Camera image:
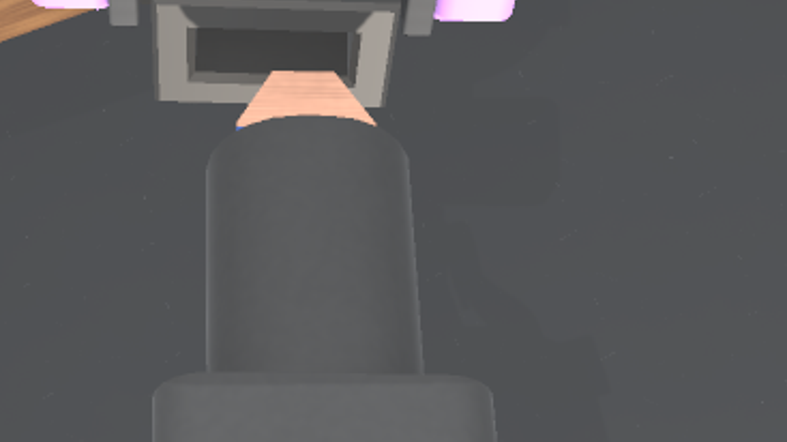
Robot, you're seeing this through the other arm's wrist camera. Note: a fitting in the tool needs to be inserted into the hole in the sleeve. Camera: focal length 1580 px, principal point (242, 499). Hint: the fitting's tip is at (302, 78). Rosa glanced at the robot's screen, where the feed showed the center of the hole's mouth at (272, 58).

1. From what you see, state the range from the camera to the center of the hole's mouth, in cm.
11.1 cm
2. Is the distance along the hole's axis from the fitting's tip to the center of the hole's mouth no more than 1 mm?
yes
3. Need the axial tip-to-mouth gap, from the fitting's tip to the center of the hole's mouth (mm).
0 mm
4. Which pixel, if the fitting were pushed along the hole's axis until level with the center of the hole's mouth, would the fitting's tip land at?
(302, 75)
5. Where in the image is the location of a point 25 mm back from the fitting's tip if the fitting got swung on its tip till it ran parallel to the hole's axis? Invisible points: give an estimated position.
(302, 392)
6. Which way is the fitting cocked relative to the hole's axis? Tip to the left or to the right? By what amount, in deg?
left, 2°
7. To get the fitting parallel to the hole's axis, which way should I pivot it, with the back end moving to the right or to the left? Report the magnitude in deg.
left, 2°
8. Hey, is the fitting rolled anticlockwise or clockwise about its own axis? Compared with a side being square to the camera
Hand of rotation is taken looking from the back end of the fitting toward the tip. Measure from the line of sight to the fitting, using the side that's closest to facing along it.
clockwise
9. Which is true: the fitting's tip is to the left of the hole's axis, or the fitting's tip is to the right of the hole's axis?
right
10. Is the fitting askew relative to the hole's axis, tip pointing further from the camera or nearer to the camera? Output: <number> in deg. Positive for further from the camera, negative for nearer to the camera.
-2
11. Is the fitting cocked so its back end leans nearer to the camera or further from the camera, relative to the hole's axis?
further
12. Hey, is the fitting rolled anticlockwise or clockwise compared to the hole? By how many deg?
clockwise, 1°
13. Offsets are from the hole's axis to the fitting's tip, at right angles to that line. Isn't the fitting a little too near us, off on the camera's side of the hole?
No
